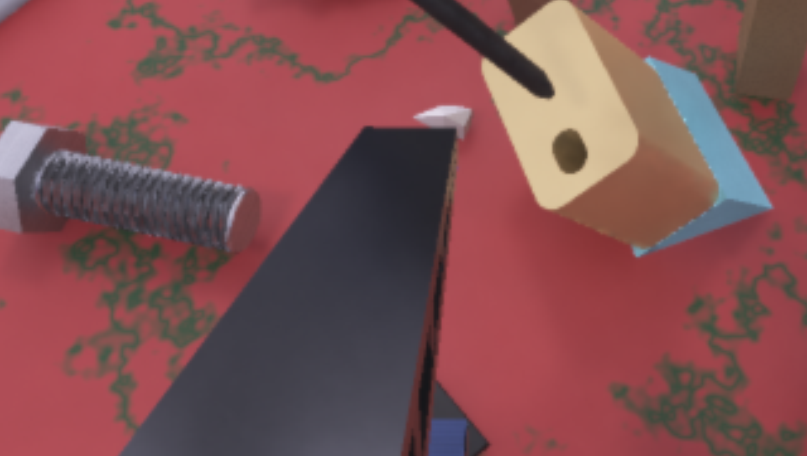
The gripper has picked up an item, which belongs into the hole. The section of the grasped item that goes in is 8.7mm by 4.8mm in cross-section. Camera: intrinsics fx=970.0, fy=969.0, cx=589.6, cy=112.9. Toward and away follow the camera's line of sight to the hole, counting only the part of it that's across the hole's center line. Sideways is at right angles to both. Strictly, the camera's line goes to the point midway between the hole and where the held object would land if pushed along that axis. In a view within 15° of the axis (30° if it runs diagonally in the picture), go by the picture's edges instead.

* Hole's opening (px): [569, 151]
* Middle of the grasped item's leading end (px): [549, 91]
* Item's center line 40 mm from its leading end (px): [439, 4]
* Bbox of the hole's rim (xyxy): [551, 128, 587, 173]
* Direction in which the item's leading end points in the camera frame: [0.57, 0.46, 0.68]
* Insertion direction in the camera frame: [0.50, 0.31, 0.81]
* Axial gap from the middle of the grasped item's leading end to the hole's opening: 0.0208 m
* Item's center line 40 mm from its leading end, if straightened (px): [449, 29]
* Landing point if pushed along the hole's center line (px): [591, 116]
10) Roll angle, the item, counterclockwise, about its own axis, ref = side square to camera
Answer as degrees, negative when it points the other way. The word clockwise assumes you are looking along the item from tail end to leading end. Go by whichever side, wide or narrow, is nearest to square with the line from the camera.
-22.4
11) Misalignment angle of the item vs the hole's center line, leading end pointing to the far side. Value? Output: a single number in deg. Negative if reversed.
-11.2
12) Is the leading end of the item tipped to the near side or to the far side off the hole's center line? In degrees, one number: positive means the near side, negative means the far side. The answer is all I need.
11.2
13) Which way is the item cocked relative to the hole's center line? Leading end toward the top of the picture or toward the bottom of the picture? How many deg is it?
Down, 5.3°
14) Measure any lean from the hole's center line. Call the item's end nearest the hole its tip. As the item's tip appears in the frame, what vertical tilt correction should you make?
Tip tilted up
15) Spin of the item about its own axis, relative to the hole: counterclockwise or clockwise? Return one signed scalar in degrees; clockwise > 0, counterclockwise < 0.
0.0
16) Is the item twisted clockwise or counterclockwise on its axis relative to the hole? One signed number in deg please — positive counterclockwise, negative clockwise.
0.0
